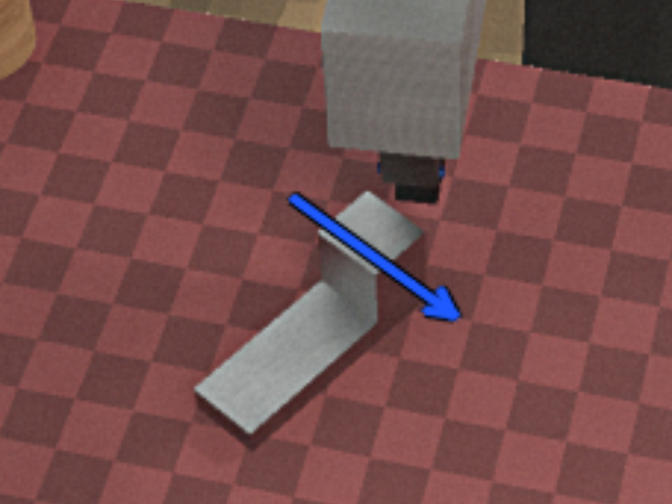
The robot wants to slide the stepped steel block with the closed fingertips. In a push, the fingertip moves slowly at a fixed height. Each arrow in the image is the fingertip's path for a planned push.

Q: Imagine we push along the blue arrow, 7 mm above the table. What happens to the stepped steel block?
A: It slides, and turns clockwise by about 65° (seen from above).
